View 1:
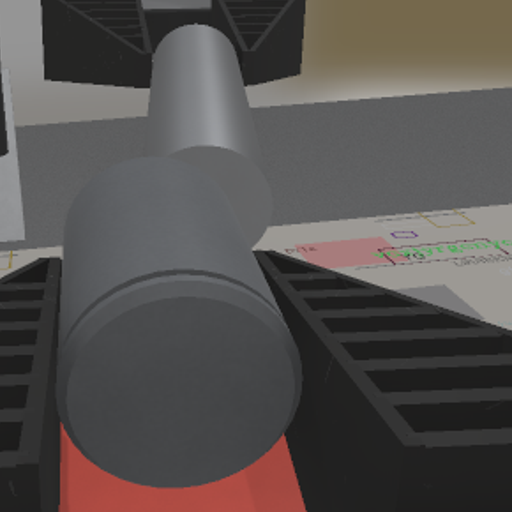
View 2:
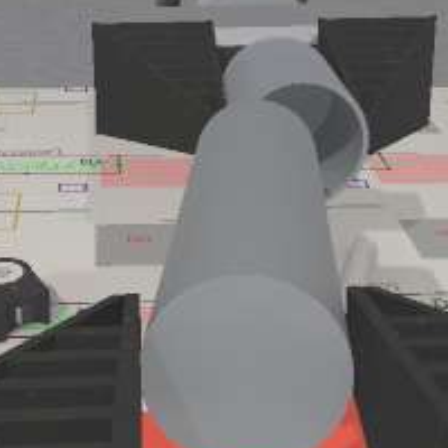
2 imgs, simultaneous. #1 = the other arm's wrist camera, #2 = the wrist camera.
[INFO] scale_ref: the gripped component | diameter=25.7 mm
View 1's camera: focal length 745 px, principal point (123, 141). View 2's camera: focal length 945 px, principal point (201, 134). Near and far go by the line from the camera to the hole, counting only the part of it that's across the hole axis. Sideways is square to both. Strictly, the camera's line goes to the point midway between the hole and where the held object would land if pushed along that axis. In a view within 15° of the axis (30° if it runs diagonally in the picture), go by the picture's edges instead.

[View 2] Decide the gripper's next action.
Tilt the gripped component's tail end 5° right and 6° away from the camera, pivoting on its leading end. Shift the gripped component 10.3 mm right and 4.9 mm away from the camera. Then push it straight in.

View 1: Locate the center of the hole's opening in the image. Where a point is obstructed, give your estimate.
(150, 238)

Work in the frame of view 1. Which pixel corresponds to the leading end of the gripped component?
(204, 207)

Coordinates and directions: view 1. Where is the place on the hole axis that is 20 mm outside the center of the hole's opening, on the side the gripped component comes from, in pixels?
(141, 193)

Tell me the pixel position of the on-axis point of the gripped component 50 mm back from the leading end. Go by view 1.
(198, 114)

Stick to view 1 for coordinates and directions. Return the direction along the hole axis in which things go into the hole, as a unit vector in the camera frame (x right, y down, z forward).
[0.05, 0.33, -0.94]

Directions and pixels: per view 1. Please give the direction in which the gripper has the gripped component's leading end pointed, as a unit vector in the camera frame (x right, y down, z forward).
[-0.07, 0.39, -0.92]

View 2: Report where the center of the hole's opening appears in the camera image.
(301, 143)

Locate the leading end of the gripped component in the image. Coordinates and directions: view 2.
(255, 158)

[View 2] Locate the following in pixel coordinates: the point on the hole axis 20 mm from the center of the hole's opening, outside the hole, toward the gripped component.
(316, 175)

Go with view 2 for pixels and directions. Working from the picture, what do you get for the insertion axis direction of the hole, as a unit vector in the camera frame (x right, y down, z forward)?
[-0.05, -0.31, 0.95]

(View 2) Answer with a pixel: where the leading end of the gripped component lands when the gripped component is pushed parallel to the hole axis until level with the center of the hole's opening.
(250, 142)

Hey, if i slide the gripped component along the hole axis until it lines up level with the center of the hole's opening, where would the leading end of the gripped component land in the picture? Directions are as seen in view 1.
(214, 231)
